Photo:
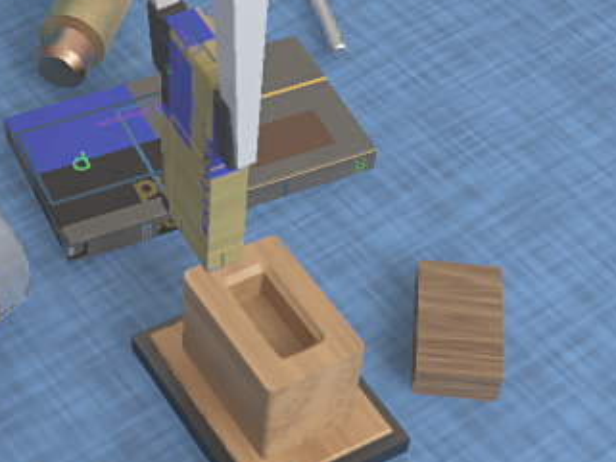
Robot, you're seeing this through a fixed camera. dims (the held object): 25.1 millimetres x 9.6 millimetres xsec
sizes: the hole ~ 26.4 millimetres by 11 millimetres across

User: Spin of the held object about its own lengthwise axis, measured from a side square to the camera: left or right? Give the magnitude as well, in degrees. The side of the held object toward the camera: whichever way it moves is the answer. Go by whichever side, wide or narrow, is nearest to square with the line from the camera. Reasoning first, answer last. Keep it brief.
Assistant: Across its leading end, its midline runs from (185, 238) to (217, 227)
Square to the camera, that would run from (183, 232) to (219, 233)
So it's rolled about 28° right
=> right, 28 deg
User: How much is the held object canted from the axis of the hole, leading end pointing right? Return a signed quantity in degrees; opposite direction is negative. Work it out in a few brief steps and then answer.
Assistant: Leading end at (201, 232)
50 mm back along its center line: (206, 76)
If it were straight, that would be at (206, 76)
The difference has a component of 0.0 px left
At about 4.67 px/mm, that's 0.0 / 4.67 = 0.0 mm
Its top leans asin(0.0 / 50) = 0° that way
=> 0
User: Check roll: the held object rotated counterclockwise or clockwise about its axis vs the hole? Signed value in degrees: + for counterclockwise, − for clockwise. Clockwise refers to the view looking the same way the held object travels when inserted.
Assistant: -3
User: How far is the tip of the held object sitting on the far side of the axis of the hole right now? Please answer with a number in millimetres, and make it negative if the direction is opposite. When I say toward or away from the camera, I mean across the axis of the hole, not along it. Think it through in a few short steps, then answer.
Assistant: Leading end at (201, 232), hole at (272, 309)
Gap along the axis ≈ 24.7 mm
Pushed straight in, it lands at (199, 298)
Its miss has a component of 7.4 px away from the camera
Scale that way ≈ 3.07 px/mm
Offset = 7.4 / 3.07 = 2.4 mm
=> 2.4
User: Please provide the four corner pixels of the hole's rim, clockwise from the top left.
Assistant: (226, 282), (263, 266), (319, 337), (281, 354)
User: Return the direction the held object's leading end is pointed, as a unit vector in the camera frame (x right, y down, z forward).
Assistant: [0.01, 0.62, 0.79]
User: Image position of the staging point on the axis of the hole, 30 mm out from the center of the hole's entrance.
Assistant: (279, 229)
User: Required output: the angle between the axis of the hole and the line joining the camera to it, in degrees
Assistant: 39 deg
